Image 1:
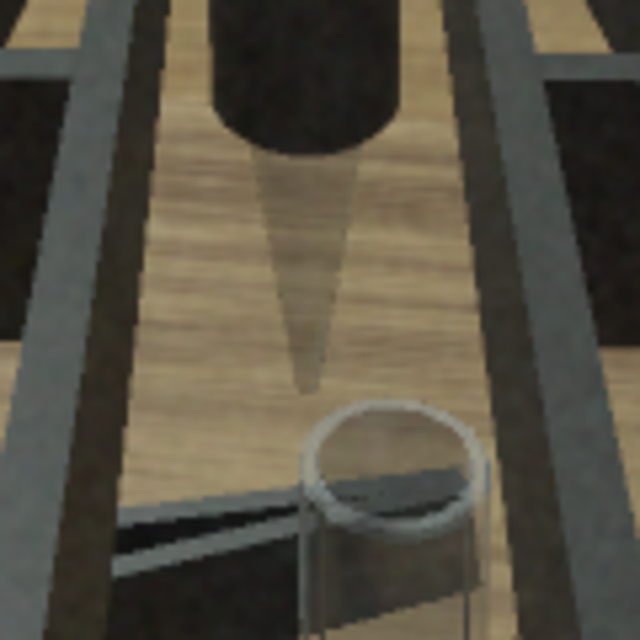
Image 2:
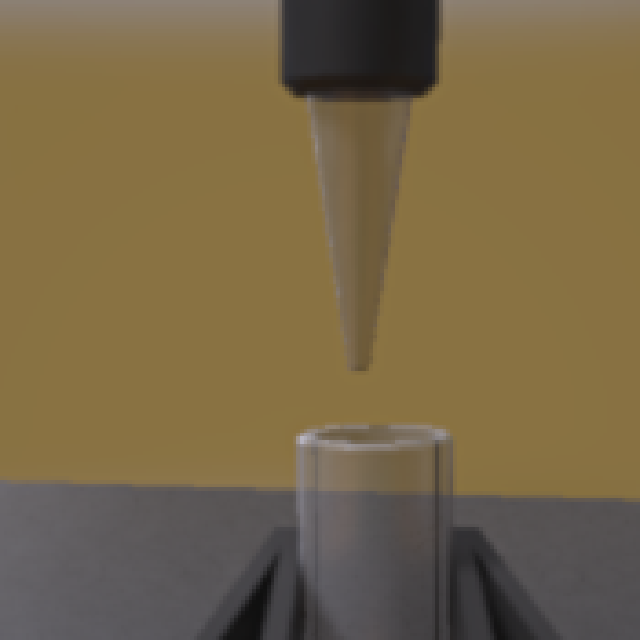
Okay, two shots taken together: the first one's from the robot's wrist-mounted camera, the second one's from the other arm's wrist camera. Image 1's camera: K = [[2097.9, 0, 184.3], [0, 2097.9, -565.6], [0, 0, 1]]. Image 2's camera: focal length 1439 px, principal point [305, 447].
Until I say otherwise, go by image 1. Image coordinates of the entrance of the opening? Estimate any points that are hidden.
[394, 462]
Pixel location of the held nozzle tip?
[307, 387]
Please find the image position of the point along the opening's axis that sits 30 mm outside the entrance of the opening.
[395, 70]
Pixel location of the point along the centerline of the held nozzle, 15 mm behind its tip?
[306, 194]
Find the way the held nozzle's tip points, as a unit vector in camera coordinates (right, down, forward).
[0.02, 0.96, 0.27]
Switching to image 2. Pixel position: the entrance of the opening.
[375, 434]
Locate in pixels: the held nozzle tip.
[358, 370]
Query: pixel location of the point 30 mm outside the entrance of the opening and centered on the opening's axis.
[372, 68]
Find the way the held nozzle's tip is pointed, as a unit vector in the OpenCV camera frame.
[0.00, 0.99, 0.15]
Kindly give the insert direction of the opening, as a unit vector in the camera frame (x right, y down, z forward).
[0.01, 0.99, 0.15]
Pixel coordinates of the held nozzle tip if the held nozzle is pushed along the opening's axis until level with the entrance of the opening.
[359, 444]
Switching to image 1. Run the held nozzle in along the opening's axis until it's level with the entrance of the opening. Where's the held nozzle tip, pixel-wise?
[308, 461]
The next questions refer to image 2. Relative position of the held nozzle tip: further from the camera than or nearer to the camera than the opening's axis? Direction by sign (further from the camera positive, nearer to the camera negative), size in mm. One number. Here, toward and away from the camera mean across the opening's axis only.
-6
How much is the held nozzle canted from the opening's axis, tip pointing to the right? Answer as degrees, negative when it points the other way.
-0.7
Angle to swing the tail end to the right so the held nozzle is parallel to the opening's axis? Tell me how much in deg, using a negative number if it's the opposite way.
-0.7
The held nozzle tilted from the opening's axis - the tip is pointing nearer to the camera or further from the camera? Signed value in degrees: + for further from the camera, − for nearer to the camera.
0.1
